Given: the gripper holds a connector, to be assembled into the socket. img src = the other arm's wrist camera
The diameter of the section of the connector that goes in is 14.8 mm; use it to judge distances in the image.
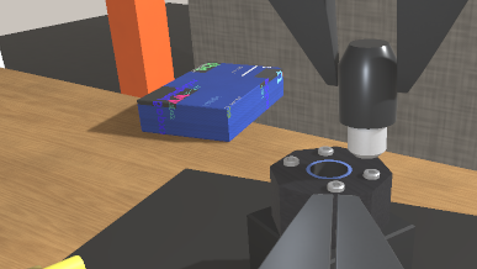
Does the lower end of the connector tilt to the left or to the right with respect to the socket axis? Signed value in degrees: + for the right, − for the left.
2
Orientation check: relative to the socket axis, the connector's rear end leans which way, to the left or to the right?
left
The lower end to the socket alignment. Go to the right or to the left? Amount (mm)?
left, 14.6 mm
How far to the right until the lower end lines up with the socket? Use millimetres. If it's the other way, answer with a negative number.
-14.6
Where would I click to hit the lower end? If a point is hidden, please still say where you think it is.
(366, 153)
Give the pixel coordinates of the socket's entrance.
(329, 169)
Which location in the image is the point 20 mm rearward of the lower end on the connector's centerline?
(367, 103)
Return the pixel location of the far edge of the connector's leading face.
(366, 148)
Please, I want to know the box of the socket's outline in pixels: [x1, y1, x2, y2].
[309, 161, 348, 177]
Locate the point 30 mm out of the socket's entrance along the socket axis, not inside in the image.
(330, 95)
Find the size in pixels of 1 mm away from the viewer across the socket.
1.1
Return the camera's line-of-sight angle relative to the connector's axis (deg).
67°
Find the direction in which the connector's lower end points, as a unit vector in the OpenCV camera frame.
[0.03, 0.88, 0.48]
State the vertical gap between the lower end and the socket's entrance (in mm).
7.3 mm
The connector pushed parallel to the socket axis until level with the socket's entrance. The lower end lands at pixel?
(366, 170)
